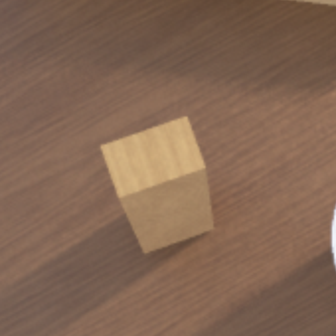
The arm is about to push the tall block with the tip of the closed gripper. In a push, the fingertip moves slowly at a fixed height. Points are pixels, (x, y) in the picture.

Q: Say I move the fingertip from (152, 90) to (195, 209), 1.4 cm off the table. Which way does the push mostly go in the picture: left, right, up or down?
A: down

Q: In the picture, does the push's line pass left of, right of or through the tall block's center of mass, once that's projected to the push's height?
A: Right of it

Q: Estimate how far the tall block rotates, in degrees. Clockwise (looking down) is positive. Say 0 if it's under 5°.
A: 45
